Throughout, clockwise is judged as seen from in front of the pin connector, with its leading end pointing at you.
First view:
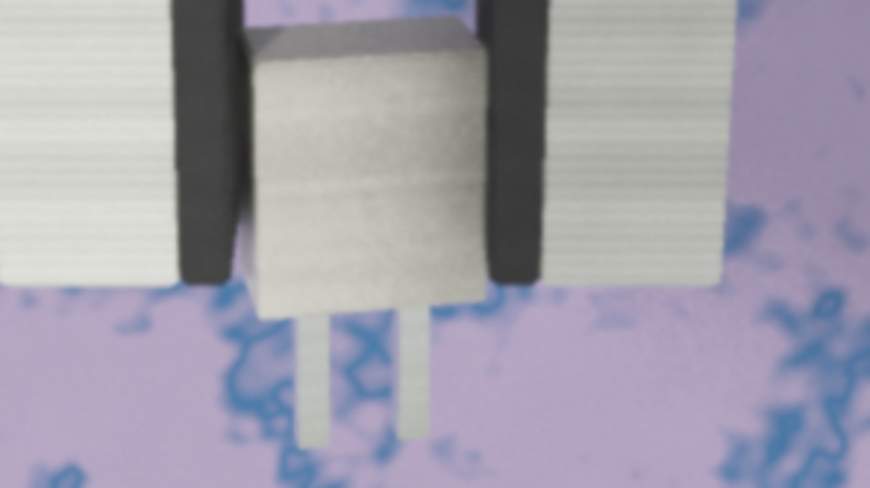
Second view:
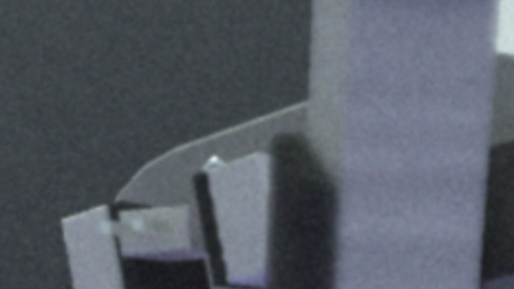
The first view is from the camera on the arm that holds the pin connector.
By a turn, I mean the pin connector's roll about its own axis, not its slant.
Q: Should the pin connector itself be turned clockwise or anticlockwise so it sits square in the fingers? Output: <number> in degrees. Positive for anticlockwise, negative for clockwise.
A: 11
